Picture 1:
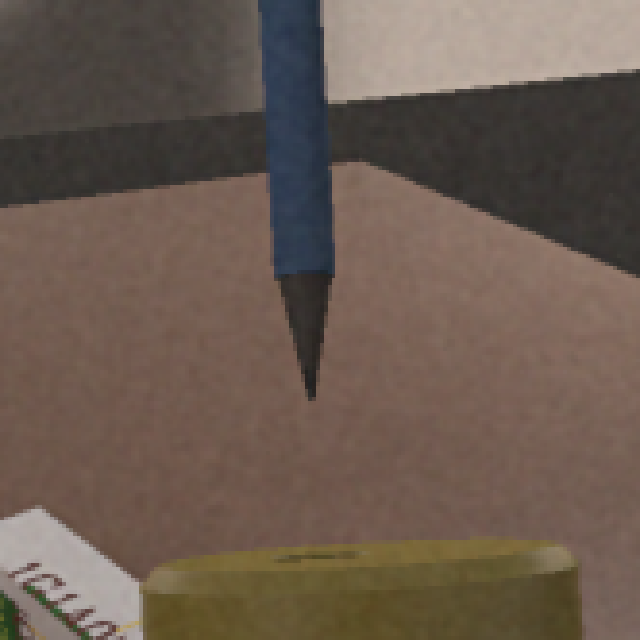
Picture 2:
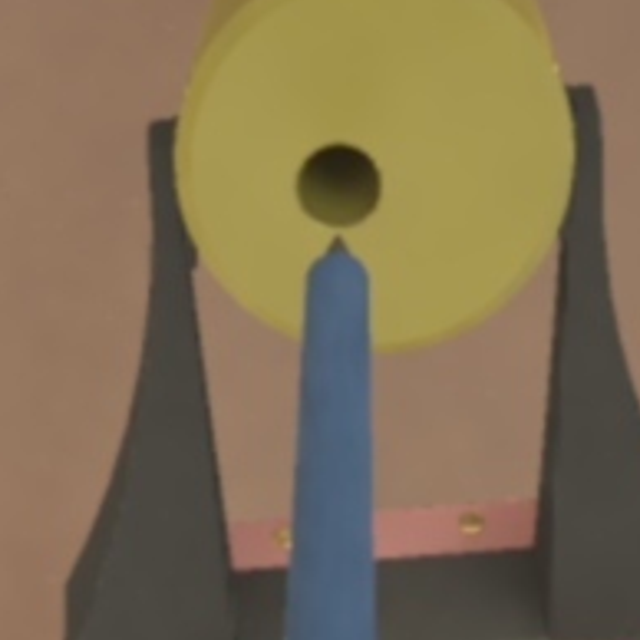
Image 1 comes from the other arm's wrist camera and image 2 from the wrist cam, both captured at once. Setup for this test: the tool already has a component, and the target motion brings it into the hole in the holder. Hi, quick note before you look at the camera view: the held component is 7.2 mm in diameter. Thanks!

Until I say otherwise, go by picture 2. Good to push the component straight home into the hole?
Yes. It's lined up and straight, so push it straight in.
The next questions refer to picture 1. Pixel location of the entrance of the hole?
[319, 556]
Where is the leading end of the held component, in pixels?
[311, 400]
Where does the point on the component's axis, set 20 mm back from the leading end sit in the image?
[302, 225]
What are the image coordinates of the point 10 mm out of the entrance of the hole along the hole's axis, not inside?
[315, 468]
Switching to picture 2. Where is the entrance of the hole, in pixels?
[339, 187]
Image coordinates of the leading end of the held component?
[338, 237]
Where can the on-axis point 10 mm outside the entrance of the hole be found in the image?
[338, 214]
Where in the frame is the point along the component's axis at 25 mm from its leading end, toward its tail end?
[336, 321]
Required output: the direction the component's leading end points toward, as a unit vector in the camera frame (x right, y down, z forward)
[0.02, -0.58, 0.81]
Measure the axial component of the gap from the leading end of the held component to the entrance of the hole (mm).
18
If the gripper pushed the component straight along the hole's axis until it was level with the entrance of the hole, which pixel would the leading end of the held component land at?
[339, 187]
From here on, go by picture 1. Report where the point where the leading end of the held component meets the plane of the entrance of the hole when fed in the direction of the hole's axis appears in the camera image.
[319, 556]
